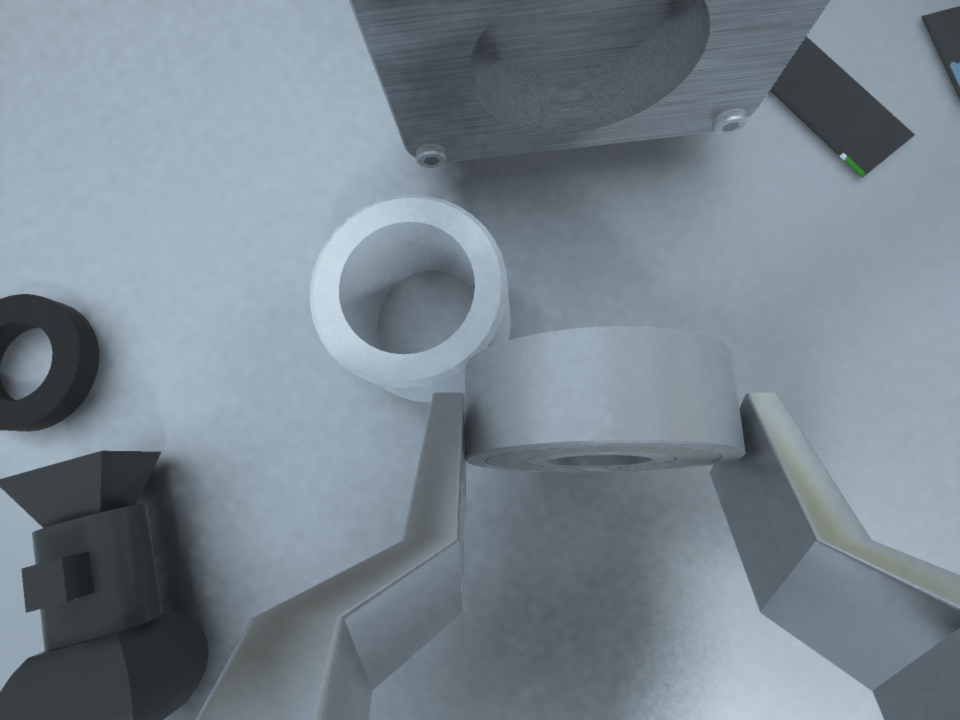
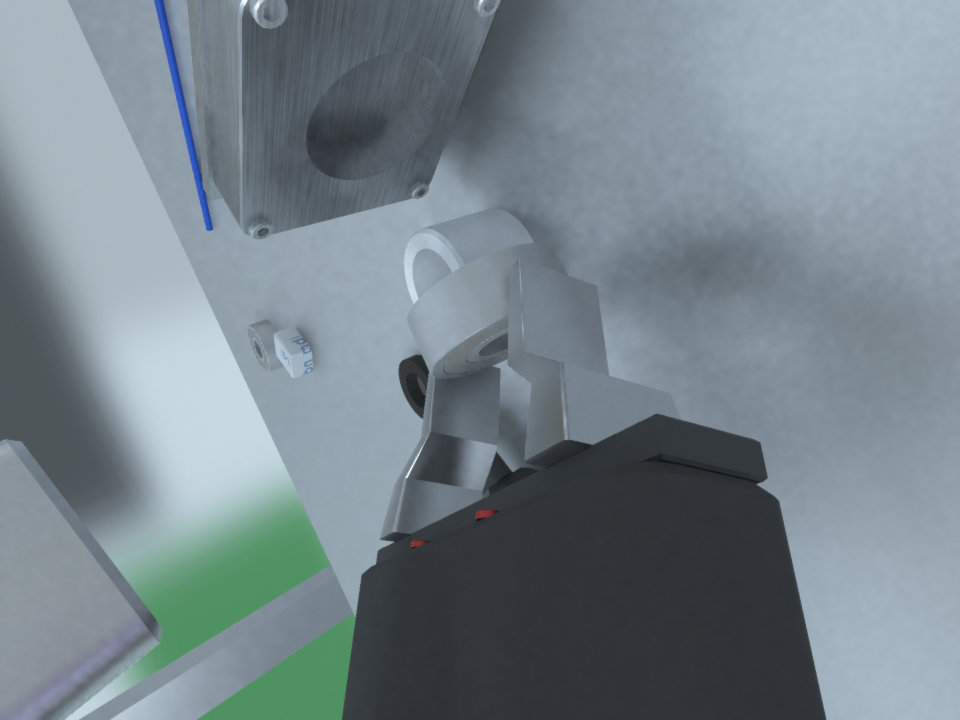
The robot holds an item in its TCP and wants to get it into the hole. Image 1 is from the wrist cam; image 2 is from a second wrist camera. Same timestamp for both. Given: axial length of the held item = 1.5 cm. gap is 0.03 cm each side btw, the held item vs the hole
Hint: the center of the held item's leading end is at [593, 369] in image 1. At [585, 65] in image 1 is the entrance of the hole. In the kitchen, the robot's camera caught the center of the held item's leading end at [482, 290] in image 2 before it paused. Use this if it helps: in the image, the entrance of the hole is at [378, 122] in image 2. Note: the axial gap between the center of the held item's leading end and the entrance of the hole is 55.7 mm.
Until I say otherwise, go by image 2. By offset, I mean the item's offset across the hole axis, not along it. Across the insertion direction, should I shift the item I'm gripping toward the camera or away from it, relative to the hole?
I should shift it toward the camera.
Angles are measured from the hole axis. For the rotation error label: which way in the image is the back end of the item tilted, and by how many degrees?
Left, 8°
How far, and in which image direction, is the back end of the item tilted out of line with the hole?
8° to the left
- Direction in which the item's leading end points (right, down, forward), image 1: [0.00, -0.96, 0.29]
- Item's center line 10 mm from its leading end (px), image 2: [499, 324]
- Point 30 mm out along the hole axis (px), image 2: [435, 203]
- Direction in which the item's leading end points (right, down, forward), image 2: [-0.42, -0.88, 0.23]
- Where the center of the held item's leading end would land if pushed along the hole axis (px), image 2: [375, 136]
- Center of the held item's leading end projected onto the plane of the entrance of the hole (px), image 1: [556, 69]
